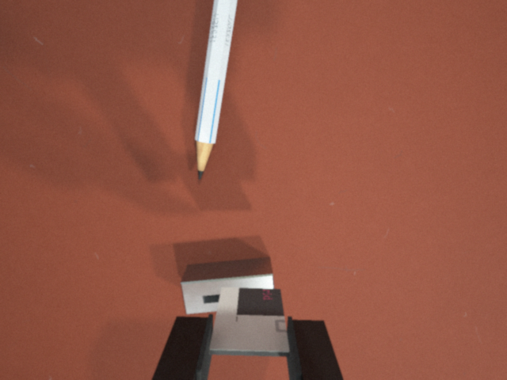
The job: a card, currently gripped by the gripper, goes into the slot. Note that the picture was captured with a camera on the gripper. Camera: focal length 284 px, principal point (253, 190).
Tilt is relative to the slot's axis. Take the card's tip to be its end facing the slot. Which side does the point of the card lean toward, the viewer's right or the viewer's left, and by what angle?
The viewer's right, 2°

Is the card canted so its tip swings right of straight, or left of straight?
Right

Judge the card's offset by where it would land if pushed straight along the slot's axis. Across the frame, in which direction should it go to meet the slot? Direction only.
left

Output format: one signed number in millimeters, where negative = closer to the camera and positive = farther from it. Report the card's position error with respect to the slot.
-14

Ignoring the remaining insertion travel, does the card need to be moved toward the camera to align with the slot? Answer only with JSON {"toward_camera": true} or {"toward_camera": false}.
{"toward_camera": false}

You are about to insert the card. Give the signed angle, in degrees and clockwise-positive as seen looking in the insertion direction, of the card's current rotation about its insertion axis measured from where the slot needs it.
+7°

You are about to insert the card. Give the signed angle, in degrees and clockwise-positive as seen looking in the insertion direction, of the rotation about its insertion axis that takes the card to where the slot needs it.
-7°

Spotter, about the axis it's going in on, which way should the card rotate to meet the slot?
Counterclockwise
